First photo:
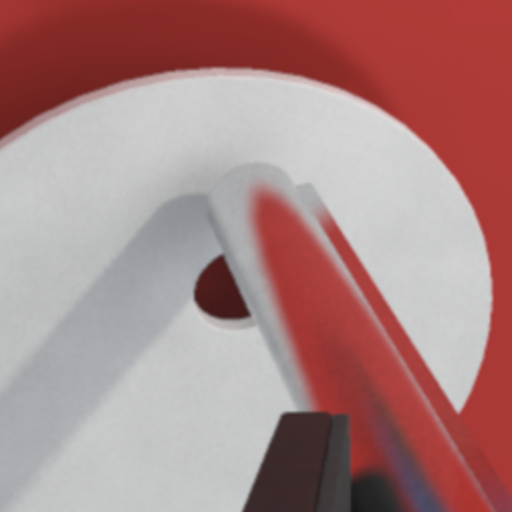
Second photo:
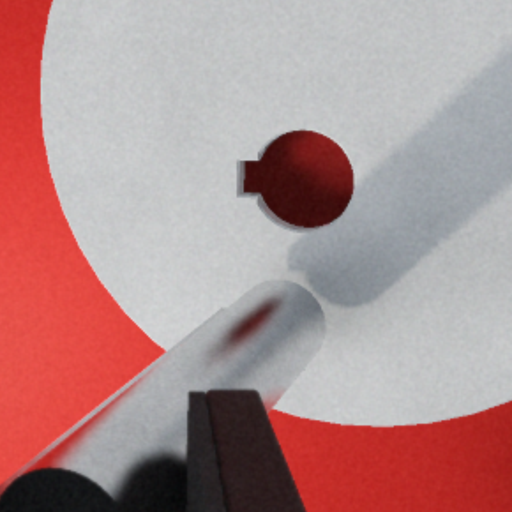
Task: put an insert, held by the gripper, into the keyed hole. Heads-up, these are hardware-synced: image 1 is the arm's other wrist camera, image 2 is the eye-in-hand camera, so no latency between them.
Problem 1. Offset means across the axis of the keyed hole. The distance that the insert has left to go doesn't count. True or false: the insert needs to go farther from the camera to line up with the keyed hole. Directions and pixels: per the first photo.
True
